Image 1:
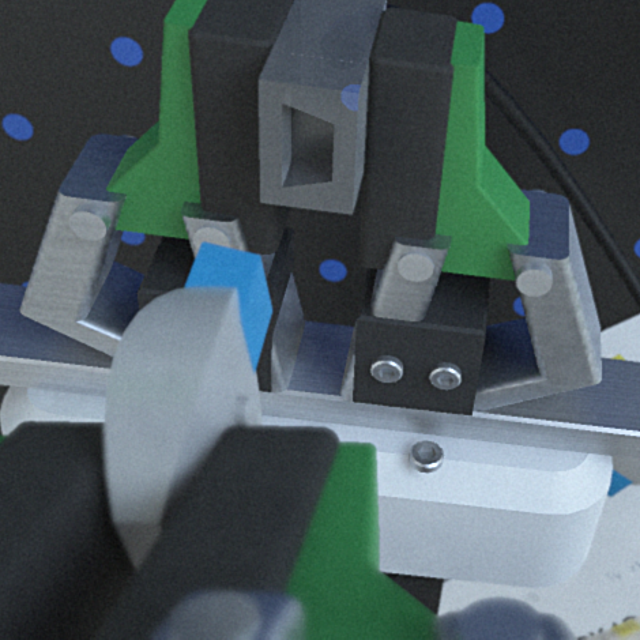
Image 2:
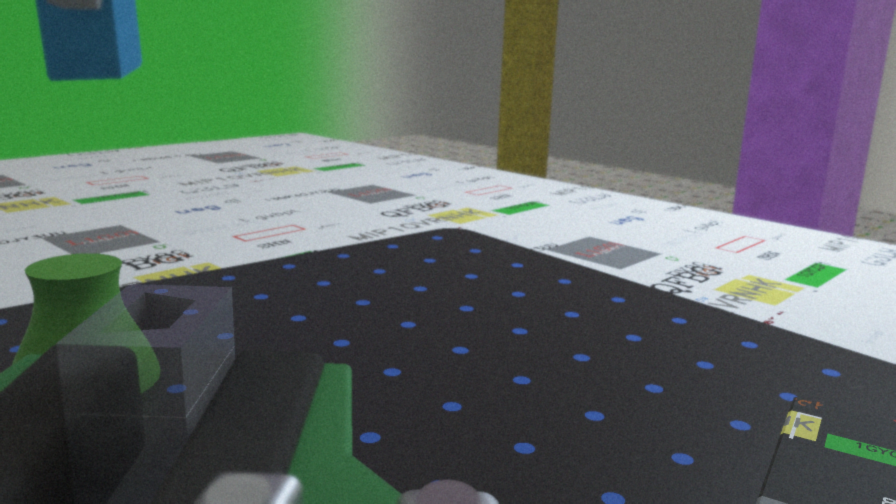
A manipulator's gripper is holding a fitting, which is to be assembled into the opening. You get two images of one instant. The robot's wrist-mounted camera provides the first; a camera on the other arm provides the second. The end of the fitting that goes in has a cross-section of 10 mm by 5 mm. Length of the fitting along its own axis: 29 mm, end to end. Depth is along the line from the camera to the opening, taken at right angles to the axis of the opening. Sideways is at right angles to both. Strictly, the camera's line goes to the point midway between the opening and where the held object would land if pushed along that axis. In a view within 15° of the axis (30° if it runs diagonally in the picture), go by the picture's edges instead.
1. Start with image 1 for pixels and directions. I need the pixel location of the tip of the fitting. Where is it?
[240, 280]

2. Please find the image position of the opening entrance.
[307, 150]

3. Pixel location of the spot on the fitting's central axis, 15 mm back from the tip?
[199, 406]

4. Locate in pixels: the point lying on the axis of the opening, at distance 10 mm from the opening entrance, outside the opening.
[289, 202]

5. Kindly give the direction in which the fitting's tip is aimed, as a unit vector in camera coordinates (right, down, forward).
[0.04, -0.70, 0.71]

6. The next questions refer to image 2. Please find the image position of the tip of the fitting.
[101, 71]

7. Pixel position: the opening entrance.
[153, 312]

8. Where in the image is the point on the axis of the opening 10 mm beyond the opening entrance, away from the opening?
[144, 207]

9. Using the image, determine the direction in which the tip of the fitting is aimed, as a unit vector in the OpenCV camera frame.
[-0.03, 0.93, 0.37]

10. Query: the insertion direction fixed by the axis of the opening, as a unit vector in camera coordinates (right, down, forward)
[-0.03, 0.96, 0.28]

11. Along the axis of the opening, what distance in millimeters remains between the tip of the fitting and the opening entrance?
21.8 mm

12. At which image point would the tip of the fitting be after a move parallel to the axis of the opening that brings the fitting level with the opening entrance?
[123, 316]

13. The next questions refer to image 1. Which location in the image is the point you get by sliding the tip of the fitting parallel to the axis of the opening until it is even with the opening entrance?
[286, 156]

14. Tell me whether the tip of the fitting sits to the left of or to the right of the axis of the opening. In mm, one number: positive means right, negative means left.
-1.9

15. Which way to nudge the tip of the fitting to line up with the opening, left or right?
Right

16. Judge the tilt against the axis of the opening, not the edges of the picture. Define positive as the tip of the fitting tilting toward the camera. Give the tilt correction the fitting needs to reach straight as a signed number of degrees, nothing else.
-5

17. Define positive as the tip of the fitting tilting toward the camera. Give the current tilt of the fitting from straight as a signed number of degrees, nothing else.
5

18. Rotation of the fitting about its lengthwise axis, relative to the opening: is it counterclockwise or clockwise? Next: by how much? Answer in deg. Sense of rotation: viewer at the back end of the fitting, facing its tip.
7 degrees counterclockwise

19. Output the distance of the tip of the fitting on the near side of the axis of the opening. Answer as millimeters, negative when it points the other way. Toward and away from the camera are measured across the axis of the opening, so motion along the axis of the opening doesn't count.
-1.7

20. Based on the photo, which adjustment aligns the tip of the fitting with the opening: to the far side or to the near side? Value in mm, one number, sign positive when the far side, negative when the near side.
-1.7

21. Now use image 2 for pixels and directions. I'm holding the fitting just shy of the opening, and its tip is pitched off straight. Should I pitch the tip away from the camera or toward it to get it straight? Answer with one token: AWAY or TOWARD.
TOWARD
